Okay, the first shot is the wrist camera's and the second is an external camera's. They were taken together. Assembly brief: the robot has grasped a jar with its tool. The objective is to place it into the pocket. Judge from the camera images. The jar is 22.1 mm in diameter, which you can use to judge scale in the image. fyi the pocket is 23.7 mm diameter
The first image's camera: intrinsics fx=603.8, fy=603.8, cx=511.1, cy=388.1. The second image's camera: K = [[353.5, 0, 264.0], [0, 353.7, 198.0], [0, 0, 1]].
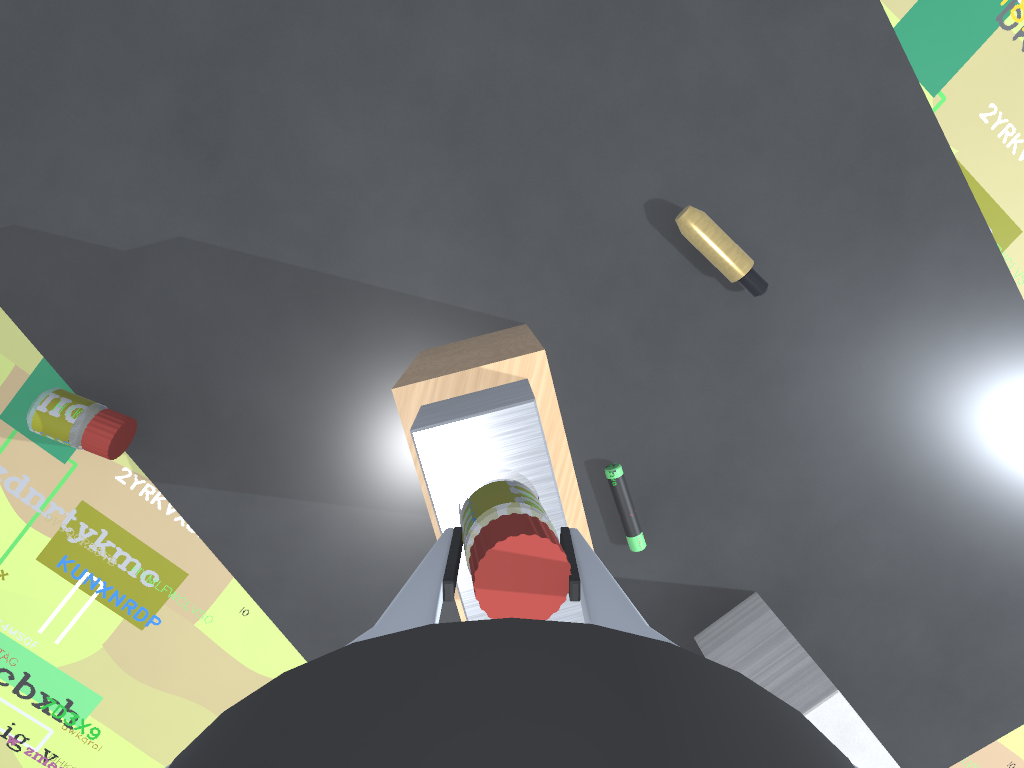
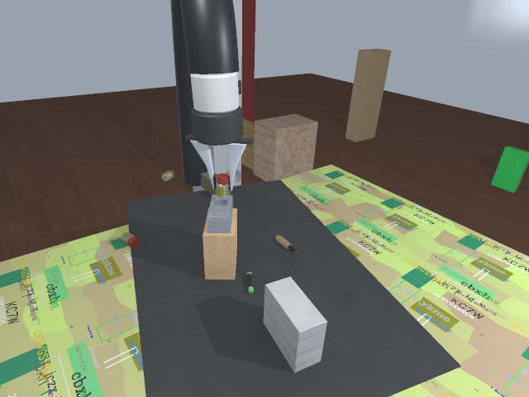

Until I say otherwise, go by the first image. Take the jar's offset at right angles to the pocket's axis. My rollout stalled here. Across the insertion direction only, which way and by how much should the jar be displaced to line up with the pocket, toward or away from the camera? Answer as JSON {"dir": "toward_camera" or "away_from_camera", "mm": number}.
{"dir": "away_from_camera", "mm": 2.7}

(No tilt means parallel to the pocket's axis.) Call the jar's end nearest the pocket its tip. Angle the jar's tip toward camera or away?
toward

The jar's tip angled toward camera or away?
away

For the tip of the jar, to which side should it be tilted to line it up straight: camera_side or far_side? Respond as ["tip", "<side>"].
["tip", "camera_side"]

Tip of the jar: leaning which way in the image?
Left

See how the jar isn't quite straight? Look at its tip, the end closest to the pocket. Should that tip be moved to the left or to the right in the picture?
Right

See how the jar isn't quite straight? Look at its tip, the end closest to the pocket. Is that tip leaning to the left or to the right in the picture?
Left
